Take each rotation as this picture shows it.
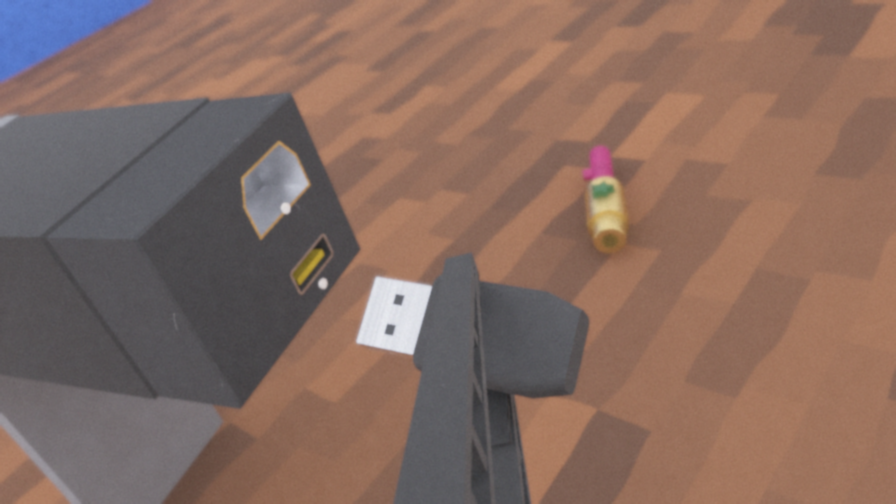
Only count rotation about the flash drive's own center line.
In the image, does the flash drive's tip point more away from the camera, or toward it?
away

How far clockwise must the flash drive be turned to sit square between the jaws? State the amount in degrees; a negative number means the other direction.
31
